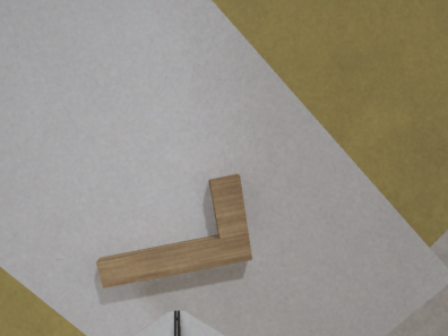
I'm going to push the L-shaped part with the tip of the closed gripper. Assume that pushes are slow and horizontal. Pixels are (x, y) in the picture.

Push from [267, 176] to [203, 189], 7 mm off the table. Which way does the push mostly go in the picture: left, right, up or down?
left

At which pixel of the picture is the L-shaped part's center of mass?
[188, 245]

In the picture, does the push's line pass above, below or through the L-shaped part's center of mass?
Above it

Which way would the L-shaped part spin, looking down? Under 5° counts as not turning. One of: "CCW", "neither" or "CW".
CCW
